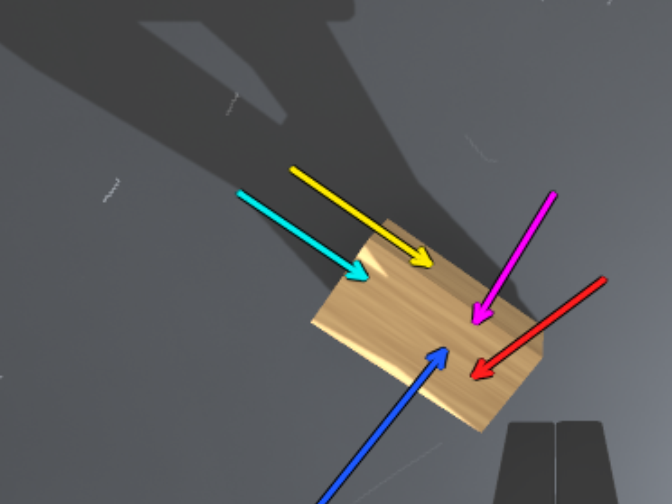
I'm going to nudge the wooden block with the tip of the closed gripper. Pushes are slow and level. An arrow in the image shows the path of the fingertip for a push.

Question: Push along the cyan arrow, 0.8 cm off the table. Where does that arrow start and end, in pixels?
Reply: From (239, 193) to (364, 277)

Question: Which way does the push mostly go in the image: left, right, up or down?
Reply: right

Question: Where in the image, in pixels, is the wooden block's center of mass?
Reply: (434, 325)

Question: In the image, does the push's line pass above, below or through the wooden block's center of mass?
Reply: Through it

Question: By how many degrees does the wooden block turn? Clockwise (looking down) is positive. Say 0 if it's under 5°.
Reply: 0
